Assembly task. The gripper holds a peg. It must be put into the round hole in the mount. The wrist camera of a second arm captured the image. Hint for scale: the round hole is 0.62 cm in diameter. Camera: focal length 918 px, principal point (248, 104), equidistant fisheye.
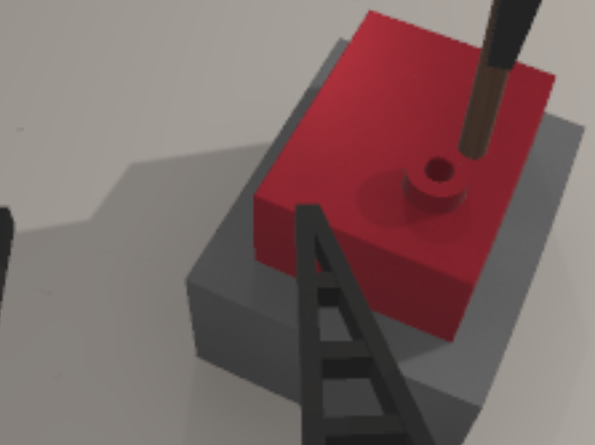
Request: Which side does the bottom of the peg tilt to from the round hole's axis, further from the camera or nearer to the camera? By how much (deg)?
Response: 2° nearer
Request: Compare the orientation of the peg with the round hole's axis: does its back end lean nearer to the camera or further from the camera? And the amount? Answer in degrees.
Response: 2° further
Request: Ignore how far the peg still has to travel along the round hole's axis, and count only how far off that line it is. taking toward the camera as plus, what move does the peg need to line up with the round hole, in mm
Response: -2 mm
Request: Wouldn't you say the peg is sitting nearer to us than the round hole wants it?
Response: Yes
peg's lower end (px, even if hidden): (472, 149)
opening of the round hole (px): (438, 169)
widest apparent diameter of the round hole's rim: 29 px
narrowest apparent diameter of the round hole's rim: 23 px
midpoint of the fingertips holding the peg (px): (502, 43)
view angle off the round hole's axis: 38°
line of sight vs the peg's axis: 41°
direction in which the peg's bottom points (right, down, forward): [0.01, 0.67, 0.74]
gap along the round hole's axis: 11 mm
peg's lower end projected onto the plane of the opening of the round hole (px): (462, 182)
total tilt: 2°
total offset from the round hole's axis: 6 mm
